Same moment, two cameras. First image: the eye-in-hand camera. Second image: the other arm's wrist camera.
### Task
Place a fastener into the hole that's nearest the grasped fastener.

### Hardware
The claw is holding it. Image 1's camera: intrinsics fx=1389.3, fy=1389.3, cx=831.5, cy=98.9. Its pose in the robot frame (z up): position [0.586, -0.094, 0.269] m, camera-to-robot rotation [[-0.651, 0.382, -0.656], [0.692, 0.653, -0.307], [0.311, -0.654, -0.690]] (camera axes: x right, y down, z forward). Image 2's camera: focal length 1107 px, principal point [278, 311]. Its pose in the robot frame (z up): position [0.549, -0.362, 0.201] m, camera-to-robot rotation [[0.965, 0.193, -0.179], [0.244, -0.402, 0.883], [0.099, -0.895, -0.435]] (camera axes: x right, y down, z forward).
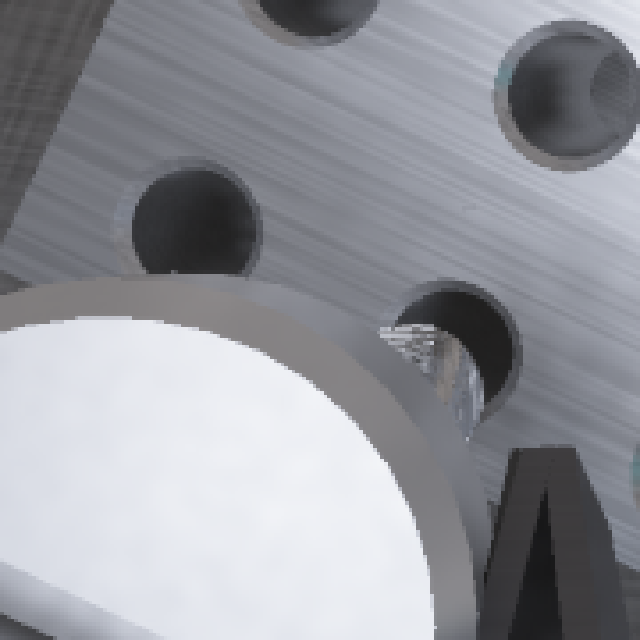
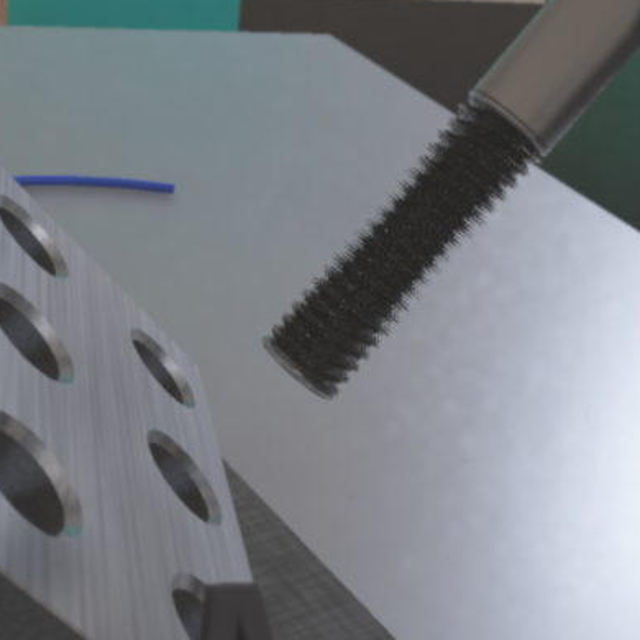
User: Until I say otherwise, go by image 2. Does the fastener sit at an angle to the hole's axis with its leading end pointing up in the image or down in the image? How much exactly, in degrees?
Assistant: 12° down

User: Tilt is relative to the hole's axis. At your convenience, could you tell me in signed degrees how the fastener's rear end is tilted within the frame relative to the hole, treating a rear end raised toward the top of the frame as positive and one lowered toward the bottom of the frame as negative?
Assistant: +12°
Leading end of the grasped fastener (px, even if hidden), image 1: [411, 395]
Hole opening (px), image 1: [447, 354]
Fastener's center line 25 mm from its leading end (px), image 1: [384, 417]
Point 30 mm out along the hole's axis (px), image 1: [386, 397]
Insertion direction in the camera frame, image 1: [0.00, -0.02, 1.00]
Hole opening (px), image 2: [185, 477]
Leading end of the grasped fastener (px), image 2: [296, 370]
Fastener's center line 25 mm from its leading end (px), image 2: [375, 277]
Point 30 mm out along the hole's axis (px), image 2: [299, 390]
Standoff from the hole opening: 32 mm
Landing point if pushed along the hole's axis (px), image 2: [176, 461]
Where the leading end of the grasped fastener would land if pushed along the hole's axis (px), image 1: [472, 350]

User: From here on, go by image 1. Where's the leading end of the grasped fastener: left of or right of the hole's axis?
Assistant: Right

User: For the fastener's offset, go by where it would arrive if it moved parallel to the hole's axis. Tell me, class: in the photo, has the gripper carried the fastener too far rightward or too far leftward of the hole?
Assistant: It has carried it too far rightward.
